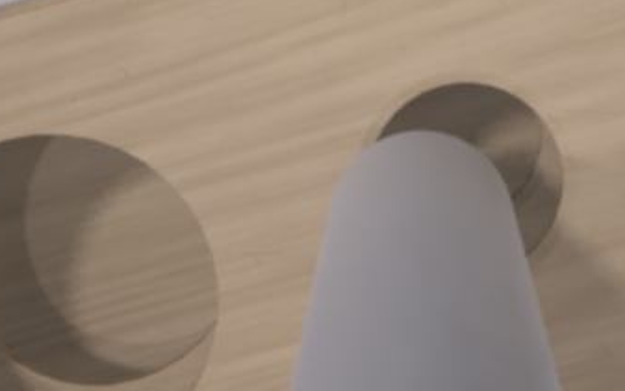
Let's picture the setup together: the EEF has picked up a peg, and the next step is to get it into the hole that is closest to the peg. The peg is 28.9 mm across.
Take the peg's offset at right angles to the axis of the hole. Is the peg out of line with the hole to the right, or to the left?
left
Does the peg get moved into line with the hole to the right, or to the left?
right
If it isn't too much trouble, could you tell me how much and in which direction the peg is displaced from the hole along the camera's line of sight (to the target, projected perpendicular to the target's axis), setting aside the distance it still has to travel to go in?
4.8 mm away from the camera
